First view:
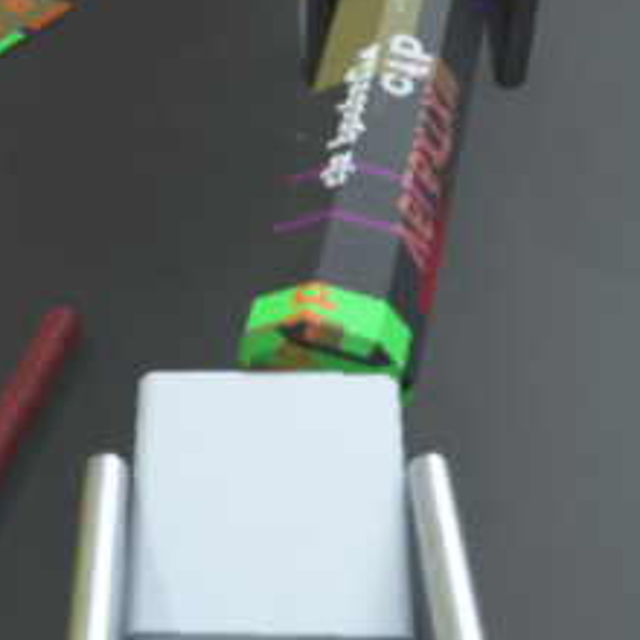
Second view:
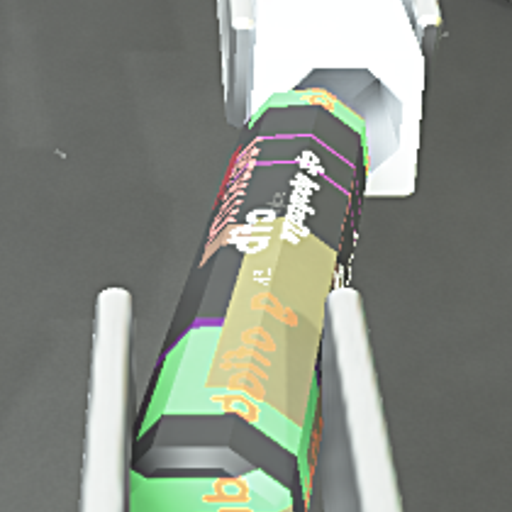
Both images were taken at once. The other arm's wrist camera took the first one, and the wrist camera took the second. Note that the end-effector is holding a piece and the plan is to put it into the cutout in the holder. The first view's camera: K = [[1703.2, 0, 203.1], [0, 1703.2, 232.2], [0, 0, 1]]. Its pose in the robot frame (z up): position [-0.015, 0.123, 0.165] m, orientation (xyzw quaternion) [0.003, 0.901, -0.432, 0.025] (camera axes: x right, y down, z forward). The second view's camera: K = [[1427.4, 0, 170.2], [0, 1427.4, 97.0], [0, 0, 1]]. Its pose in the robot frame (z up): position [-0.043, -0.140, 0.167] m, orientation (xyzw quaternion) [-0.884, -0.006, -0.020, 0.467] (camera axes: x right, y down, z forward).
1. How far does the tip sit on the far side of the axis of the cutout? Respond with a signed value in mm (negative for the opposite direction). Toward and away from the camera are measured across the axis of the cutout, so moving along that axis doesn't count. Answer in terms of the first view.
-0.7
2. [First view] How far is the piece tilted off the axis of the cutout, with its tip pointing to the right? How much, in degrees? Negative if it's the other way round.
-12
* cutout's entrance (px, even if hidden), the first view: [266, 446]
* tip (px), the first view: [319, 392]
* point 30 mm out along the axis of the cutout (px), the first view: [266, 203]
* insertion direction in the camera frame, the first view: [-0.03, 0.73, -0.68]
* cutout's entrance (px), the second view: [339, 127]
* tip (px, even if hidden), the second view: [307, 141]
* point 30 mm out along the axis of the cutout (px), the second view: [365, 245]
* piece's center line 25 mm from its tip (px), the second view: [280, 238]
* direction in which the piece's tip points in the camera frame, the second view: [0.21, -0.43, 0.88]
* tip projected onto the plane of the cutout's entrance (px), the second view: [303, 122]
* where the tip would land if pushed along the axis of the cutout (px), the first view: [321, 441]
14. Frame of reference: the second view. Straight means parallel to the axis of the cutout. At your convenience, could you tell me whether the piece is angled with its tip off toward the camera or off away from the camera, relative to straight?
Away
